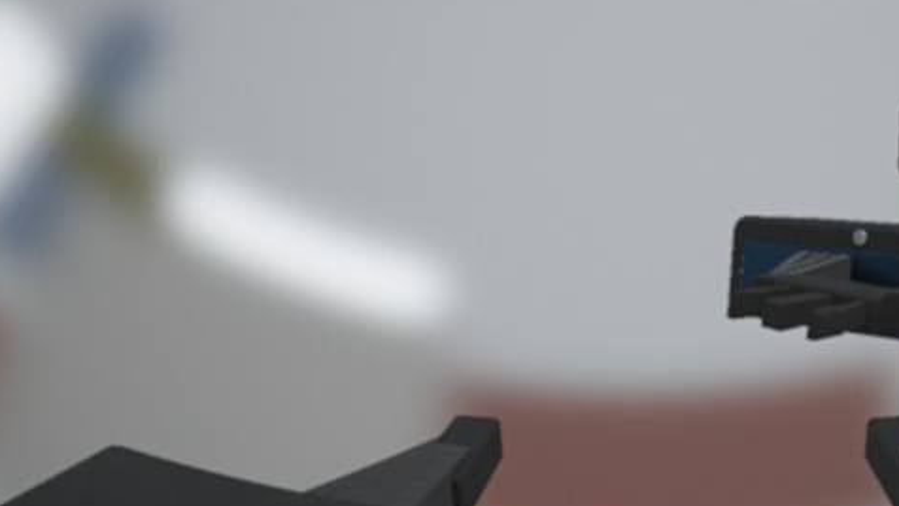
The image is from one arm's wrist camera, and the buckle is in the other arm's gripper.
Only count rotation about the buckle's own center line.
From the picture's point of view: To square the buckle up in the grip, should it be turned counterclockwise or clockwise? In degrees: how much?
4.5° counterclockwise
